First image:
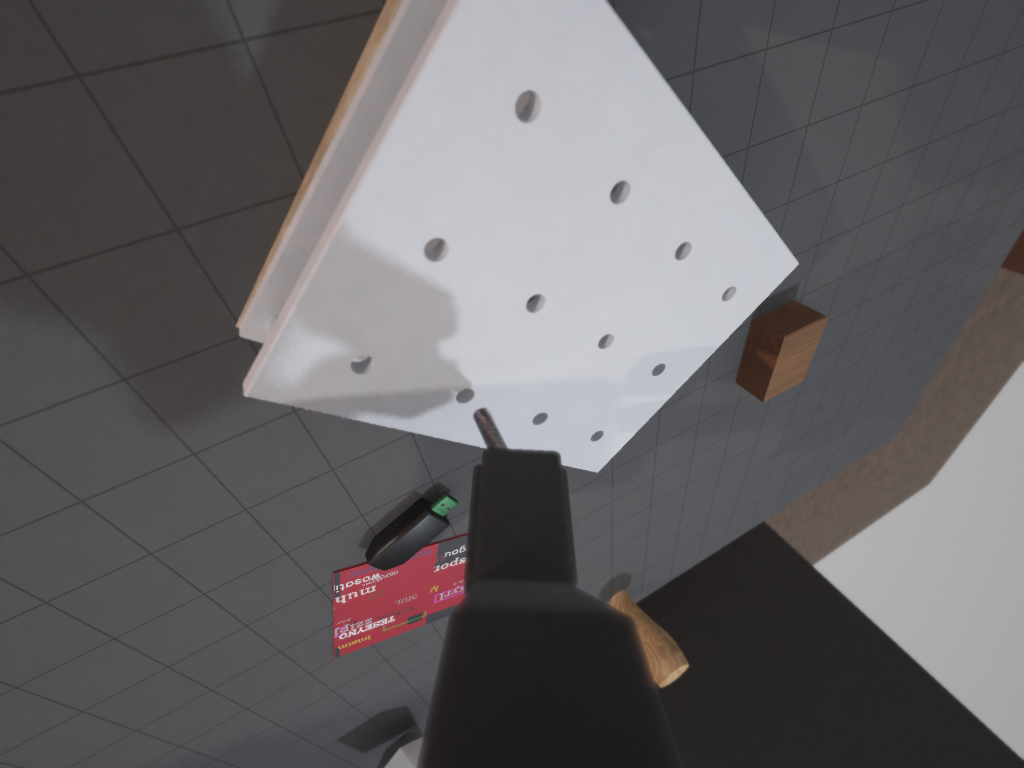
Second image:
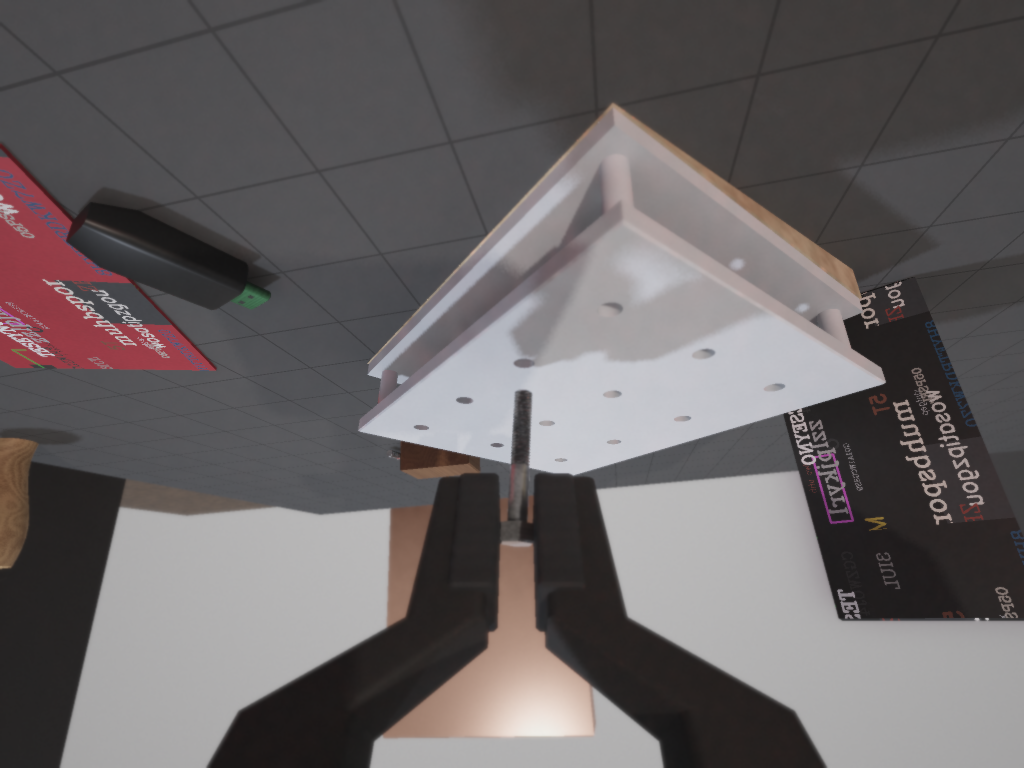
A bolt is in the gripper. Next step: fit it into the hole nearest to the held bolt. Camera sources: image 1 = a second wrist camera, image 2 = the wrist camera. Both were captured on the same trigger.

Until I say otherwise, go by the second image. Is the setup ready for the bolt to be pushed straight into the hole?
Not yet. Tilt the bolt's rear end 2 degrees to the far side, pivoting on its leading end. Shift the bolt 0.14 cm to the near side. Then slide it straight in.
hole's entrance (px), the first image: [465, 396]
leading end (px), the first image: [481, 413]
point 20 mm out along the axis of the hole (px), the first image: [499, 460]
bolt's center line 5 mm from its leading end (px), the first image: [488, 429]
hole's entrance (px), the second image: [524, 363]
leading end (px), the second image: [523, 393]
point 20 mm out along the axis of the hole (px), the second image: [522, 453]
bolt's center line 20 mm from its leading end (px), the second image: [519, 485]
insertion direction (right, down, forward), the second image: [0.02, -0.91, 0.41]
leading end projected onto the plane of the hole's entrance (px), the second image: [524, 366]
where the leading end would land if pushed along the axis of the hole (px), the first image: [470, 394]
